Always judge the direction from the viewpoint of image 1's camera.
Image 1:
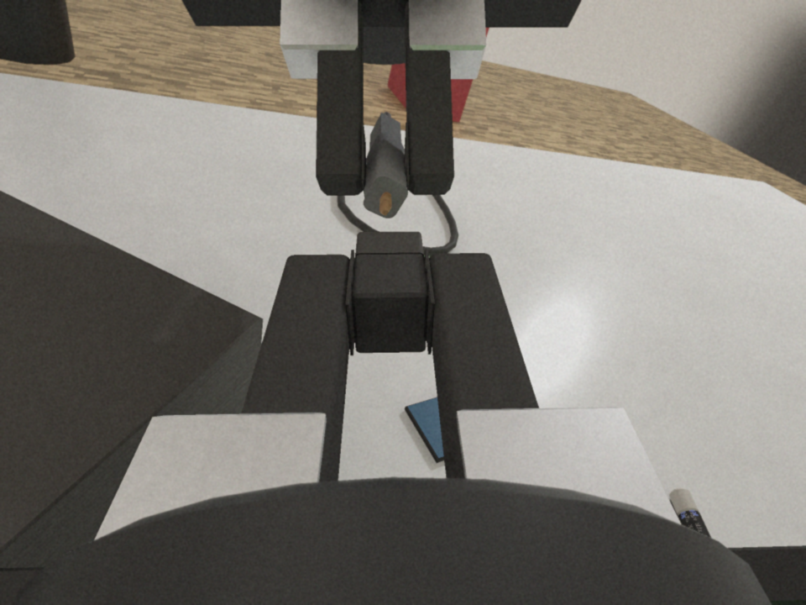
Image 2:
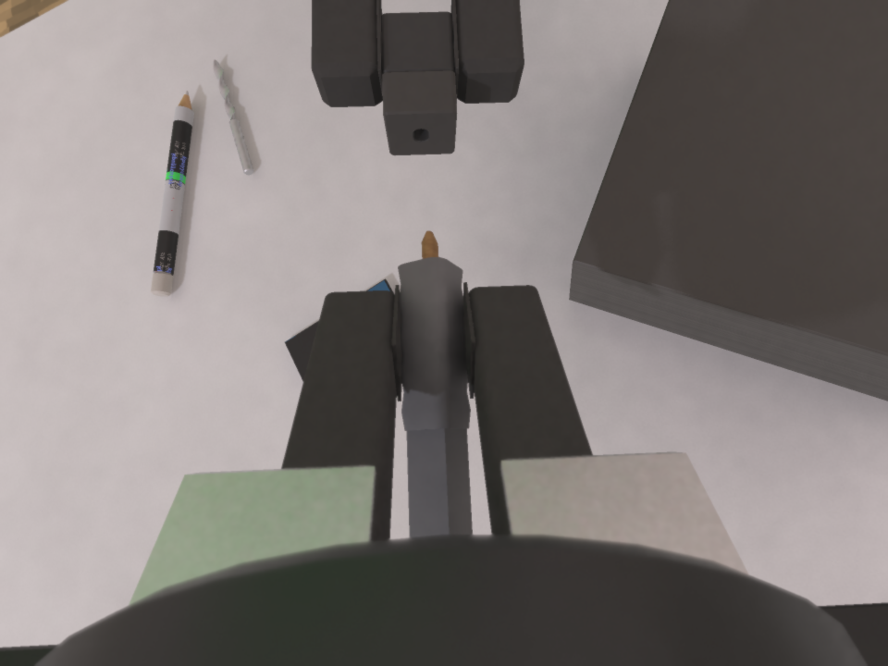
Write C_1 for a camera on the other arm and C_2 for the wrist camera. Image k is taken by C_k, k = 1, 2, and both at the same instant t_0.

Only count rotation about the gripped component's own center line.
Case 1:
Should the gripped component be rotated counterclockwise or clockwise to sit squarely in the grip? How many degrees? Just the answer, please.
counterclockwise, 29 degrees
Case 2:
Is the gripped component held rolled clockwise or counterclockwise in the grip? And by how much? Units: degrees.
clockwise, 29 degrees
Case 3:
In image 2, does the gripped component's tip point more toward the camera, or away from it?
away
